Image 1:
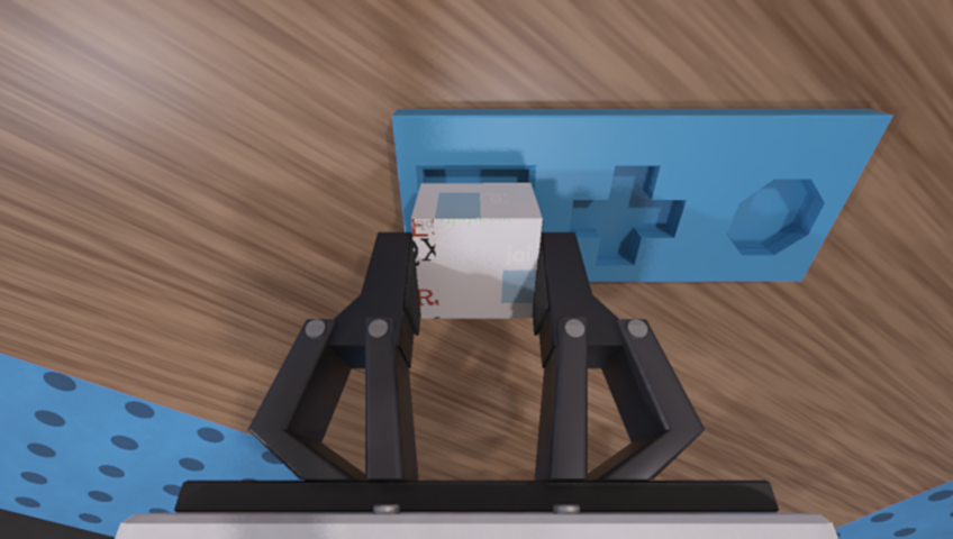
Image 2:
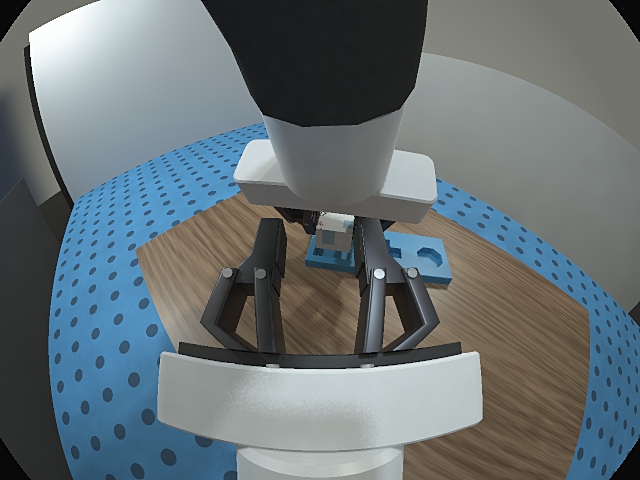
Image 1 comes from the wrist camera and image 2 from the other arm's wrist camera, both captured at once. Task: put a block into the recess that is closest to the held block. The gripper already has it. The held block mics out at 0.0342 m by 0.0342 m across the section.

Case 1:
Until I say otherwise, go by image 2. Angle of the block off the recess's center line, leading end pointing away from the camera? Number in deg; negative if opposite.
+1

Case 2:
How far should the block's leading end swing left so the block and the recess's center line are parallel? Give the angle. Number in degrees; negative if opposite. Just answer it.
0
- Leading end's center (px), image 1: (476,231)
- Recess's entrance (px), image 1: (476,219)
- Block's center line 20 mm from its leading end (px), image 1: (476,263)
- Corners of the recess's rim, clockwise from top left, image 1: (421,170), (530,170), (523,262), (428,262)
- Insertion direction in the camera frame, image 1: [0.00, -0.55, 0.84]
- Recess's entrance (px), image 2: (334,244)
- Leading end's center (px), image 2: (334,238)
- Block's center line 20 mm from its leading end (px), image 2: (336,223)
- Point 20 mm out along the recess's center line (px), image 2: (335,229)
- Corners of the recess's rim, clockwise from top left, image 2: (321,231), (352,235), (349,258), (314,253)
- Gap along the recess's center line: 8.3 mm
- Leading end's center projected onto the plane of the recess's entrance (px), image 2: (334,244)
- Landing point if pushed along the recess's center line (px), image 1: (476,220)
